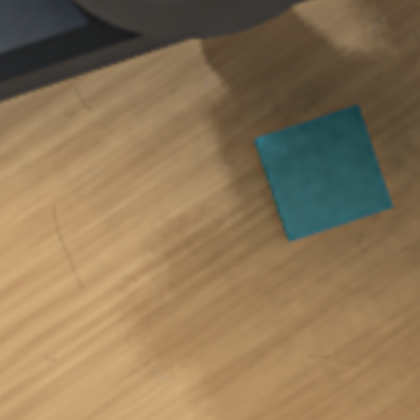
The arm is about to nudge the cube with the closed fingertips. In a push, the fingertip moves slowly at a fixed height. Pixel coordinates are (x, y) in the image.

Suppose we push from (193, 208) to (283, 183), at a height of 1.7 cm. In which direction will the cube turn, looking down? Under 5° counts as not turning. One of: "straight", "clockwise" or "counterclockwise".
straight
